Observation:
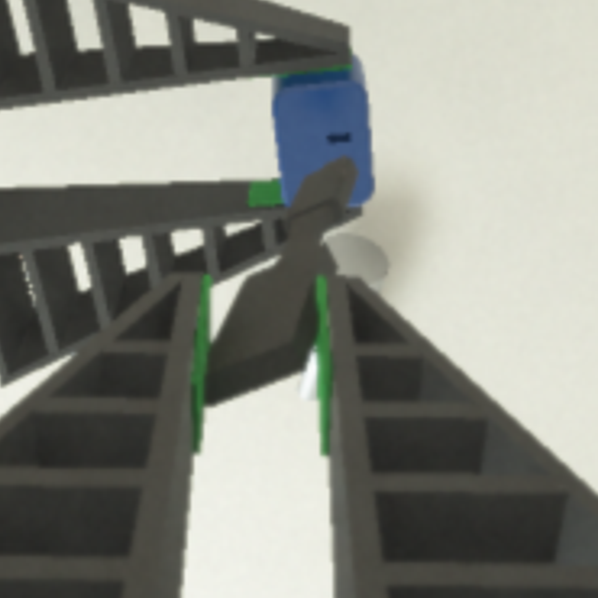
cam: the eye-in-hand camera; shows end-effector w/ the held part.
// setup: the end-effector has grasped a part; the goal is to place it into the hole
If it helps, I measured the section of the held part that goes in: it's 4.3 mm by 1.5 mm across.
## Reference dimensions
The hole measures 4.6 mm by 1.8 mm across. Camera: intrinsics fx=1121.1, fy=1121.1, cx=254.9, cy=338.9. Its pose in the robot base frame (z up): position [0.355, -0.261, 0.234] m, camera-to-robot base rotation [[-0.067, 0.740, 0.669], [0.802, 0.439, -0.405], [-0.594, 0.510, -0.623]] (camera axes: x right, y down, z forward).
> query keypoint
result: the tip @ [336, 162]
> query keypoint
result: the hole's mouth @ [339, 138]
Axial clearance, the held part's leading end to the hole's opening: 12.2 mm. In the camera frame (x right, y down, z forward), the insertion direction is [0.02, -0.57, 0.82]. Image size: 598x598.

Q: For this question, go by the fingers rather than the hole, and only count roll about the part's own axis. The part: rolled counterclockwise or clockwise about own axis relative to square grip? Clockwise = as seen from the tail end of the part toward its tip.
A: counterclockwise
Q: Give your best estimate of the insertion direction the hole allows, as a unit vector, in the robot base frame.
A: [0.13, -0.57, -0.81]
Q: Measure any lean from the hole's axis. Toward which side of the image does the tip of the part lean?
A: Right
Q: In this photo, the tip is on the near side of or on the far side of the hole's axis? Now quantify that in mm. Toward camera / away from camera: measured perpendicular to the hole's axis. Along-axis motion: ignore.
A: 1 mm to the near side
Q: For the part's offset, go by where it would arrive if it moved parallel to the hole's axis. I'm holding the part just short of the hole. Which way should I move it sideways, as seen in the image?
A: Right.
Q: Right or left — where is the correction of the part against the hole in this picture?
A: Right
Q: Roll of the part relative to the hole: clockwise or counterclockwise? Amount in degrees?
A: Hard to tell from this view: probably between 7 degrees clockwise and 29 degrees counterclockwise. A closer look or another angle would help.
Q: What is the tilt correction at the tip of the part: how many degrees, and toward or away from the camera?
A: 11° toward the camera
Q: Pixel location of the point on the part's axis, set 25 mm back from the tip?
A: [319, 204]
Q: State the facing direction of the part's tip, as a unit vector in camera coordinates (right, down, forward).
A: [0.18, -0.41, 0.89]
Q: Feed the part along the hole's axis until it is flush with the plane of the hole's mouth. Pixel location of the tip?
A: [333, 135]
